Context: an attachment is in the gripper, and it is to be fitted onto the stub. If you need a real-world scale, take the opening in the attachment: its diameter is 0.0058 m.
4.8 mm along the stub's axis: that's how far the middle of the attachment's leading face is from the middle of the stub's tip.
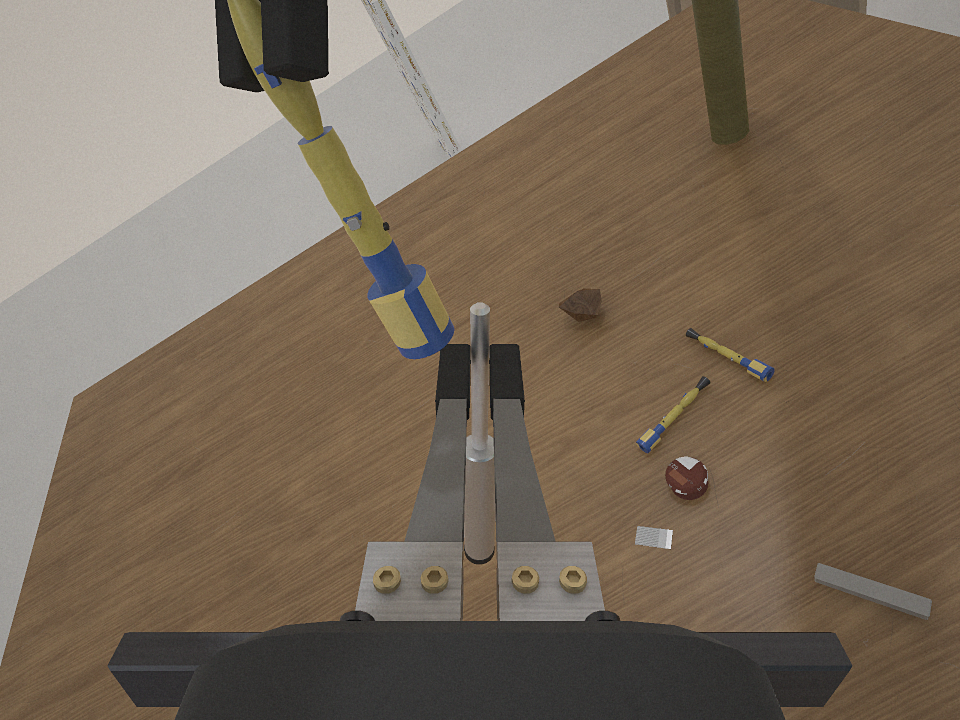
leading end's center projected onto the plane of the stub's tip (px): [428, 354]
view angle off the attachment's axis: 57.0°
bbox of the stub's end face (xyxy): [474, 302, 485, 309]
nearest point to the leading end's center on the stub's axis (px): [480, 291]
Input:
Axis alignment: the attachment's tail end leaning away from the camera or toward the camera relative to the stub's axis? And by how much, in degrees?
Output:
away, 4.7°
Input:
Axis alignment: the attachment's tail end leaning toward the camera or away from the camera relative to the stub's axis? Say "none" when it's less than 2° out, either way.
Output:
away
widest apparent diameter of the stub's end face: 11 px
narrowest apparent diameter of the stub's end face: 7 px
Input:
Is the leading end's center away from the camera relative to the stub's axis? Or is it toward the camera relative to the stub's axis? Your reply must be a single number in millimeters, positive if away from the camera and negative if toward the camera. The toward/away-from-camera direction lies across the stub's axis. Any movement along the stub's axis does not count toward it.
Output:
-18.2
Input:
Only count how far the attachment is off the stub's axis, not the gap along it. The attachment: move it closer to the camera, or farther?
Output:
Farther
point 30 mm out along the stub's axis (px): [480, 202]
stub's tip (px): [480, 305]
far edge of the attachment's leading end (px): [428, 322]
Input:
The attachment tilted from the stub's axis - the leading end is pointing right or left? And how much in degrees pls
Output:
right, 20.4°
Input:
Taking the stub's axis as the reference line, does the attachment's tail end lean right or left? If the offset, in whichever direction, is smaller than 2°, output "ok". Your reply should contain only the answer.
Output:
left
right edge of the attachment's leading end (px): [454, 330]
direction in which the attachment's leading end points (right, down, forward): [0.35, 0.72, 0.61]
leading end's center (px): [427, 339]
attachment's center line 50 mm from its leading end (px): [316, 137]
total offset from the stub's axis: 22.6 mm
